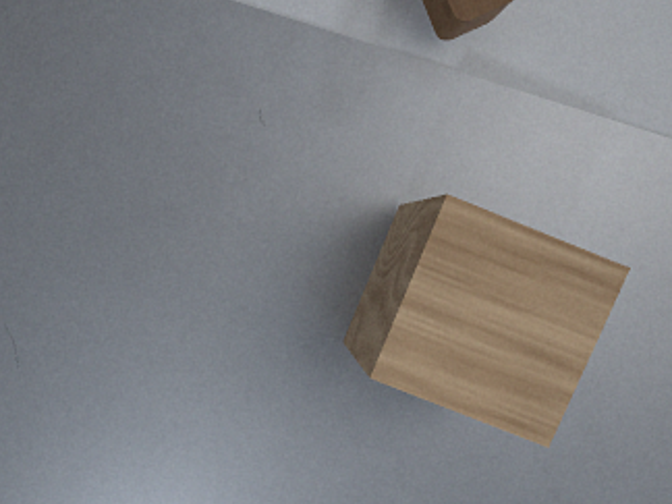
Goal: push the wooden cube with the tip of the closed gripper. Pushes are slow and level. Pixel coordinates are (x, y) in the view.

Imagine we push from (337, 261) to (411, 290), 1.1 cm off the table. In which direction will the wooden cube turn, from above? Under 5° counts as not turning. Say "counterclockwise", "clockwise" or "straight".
straight
